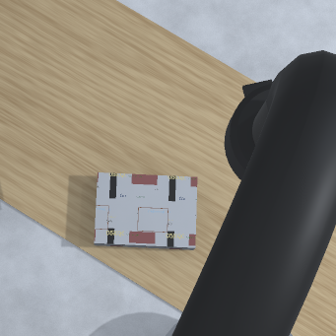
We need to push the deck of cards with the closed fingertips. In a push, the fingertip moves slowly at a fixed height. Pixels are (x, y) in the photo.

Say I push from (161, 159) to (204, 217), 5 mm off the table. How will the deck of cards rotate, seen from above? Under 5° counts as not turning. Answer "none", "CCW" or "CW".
CW
